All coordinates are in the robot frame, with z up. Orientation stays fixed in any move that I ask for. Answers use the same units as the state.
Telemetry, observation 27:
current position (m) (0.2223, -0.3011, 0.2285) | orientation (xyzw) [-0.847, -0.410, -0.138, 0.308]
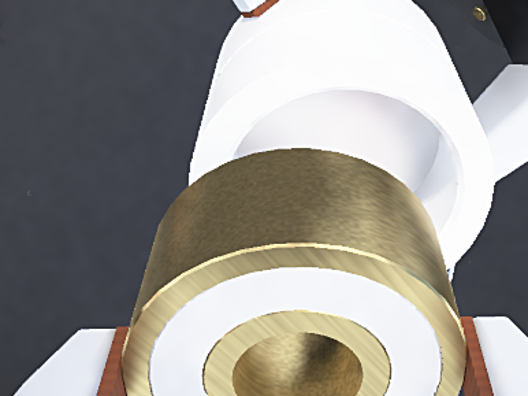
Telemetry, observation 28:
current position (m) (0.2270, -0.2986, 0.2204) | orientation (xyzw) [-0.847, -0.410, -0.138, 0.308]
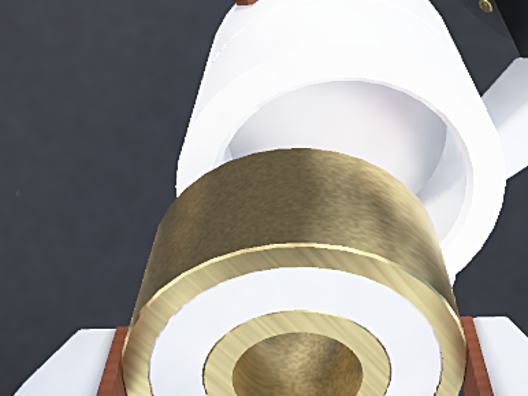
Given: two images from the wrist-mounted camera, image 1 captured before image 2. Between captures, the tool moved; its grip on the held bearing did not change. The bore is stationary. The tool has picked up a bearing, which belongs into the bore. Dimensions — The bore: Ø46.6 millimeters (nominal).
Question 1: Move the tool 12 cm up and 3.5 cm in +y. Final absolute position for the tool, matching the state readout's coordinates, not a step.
(0.2270, -0.2636, 0.3404)

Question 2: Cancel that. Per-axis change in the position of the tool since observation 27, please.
(0.0047, 0.0025, -0.0081)

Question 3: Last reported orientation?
[-0.847, -0.410, -0.138, 0.308]
